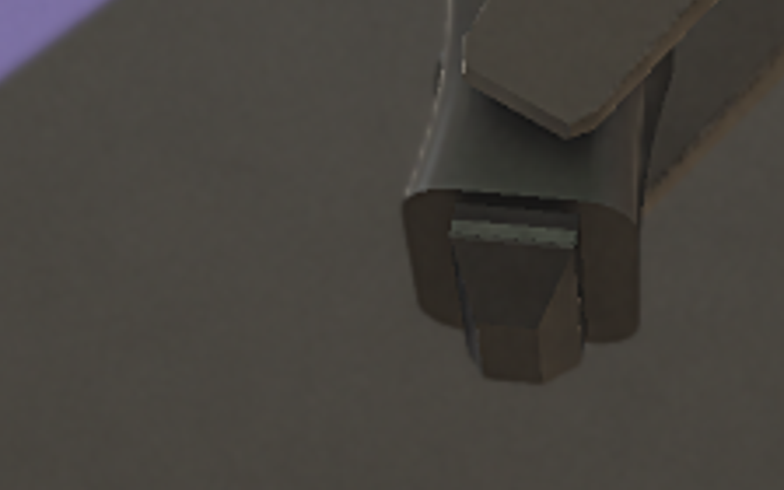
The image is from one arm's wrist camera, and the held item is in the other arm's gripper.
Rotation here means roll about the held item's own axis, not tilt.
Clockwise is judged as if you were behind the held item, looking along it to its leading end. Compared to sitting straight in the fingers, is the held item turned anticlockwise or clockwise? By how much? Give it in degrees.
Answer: 7° clockwise
